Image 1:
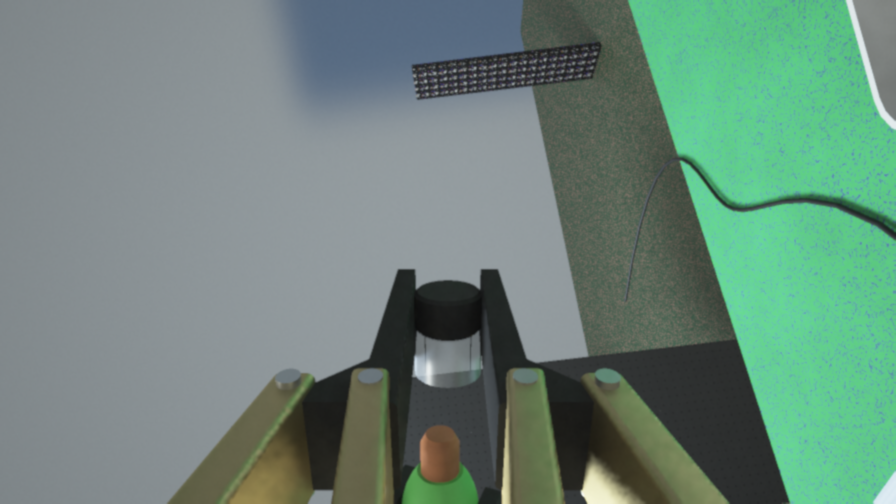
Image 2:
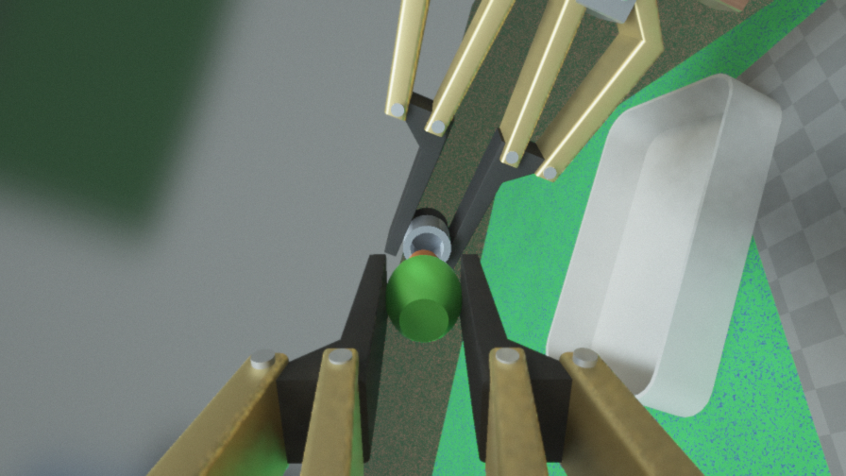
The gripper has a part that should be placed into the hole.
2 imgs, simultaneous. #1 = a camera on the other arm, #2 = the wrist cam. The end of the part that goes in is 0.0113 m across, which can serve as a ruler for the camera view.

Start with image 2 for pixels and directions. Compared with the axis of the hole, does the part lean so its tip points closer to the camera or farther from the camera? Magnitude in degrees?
0 degrees
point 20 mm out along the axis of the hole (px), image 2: (427, 270)
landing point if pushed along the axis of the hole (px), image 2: (423, 241)
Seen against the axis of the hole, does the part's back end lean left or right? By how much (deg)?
0 degrees
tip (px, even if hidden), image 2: (423, 261)
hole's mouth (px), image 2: (427, 248)
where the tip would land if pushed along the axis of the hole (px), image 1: (439, 374)
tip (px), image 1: (440, 433)
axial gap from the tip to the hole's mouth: 18.9 mm
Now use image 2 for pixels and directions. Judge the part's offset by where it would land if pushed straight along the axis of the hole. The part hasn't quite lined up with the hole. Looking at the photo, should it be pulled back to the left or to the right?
It should be pulled back to the right.
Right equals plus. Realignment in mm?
1.3 mm
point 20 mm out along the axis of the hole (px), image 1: (448, 432)
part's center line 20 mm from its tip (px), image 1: (440, 492)
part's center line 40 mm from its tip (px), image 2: (423, 320)
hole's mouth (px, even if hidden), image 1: (448, 370)
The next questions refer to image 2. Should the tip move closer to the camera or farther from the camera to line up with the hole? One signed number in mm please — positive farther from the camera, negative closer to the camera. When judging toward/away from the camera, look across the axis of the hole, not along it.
2.8
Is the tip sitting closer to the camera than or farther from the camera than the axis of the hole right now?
closer
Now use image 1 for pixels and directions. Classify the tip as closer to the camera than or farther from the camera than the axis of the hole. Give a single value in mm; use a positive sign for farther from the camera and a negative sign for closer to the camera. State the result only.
-2.1
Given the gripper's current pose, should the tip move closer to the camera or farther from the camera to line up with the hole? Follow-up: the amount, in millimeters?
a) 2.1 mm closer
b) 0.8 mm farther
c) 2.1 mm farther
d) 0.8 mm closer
c
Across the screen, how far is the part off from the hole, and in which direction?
2.3 mm to the left
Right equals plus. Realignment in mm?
2.3 mm
